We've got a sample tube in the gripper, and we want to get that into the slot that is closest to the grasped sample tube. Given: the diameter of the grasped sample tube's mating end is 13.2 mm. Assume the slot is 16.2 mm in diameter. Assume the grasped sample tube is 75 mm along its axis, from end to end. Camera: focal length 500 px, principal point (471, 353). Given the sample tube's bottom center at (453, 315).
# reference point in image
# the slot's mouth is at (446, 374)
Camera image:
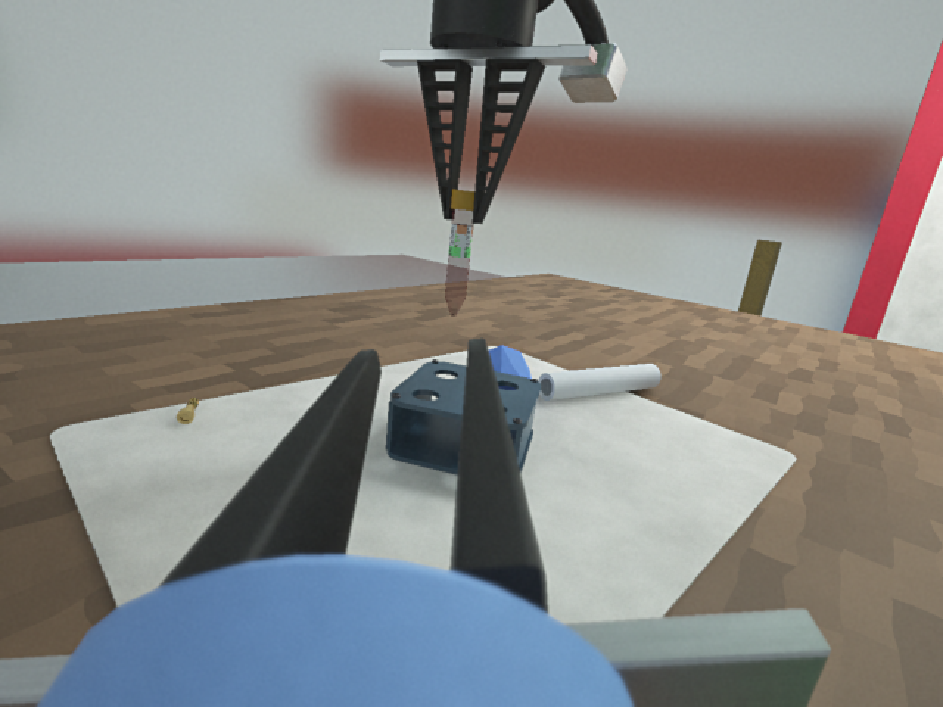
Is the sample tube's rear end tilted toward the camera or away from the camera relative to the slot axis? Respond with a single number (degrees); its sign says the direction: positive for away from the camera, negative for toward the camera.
0

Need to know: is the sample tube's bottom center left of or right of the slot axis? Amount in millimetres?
0.7 mm right

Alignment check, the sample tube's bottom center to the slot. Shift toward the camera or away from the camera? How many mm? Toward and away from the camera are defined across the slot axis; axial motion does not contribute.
Can't tell exactly from this view: probably between 7.0 mm toward and 5.0 mm away. A closer look or another angle would help.
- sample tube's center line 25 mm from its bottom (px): (457, 275)
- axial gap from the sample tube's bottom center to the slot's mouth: 39.5 mm
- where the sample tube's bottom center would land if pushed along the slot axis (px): (447, 374)
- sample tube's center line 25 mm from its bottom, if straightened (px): (457, 275)
